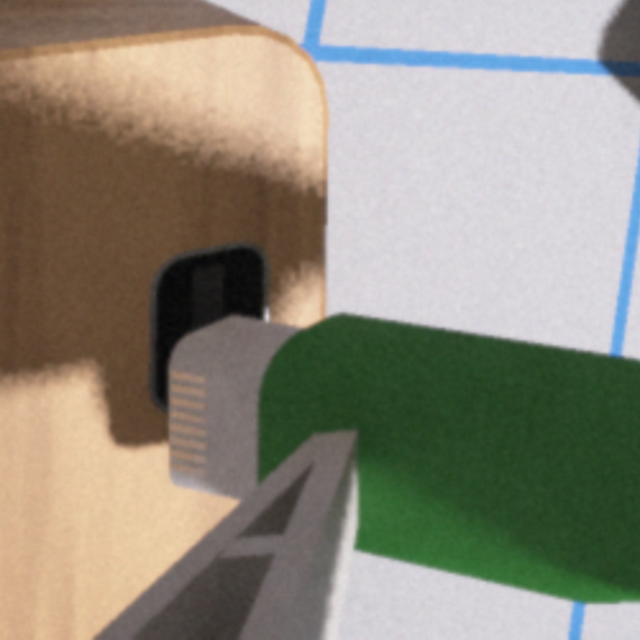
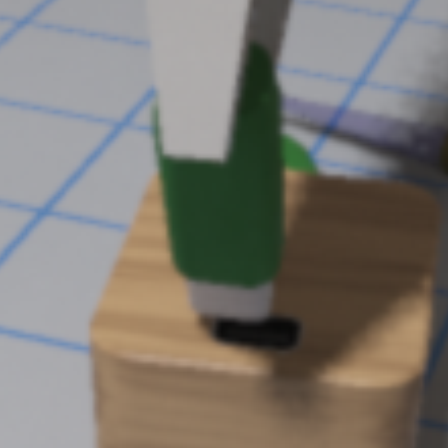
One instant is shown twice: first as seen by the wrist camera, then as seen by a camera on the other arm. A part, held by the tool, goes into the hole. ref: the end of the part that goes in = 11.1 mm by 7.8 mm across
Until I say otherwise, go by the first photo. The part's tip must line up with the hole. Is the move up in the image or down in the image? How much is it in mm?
up, 3.9 mm
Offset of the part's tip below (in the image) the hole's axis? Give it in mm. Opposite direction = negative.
3.9
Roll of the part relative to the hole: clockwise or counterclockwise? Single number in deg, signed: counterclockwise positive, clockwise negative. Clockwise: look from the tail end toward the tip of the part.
0
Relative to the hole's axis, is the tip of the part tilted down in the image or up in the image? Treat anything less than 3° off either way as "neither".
neither
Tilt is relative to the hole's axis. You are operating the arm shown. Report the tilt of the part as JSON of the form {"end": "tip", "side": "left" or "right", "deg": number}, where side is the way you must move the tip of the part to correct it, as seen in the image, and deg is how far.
{"end": "tip", "side": "right", "deg": 29}
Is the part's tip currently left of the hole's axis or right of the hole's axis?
left
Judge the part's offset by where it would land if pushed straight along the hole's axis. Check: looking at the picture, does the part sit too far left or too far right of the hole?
Too far left
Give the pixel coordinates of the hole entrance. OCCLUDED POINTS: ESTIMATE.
(210, 326)
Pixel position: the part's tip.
(206, 399)
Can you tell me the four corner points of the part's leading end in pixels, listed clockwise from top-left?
(166, 342), (244, 308), (244, 452), (166, 495)
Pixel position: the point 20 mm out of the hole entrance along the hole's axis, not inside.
(294, 408)
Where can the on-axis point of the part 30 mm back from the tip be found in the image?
(532, 462)
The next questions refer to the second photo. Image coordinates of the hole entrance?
(257, 330)
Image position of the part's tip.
(231, 292)
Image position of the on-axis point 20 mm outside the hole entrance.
(261, 191)
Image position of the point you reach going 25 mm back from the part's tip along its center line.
(222, 177)
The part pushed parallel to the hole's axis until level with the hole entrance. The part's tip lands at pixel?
(230, 321)
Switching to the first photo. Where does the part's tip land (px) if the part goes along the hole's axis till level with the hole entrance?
(190, 381)
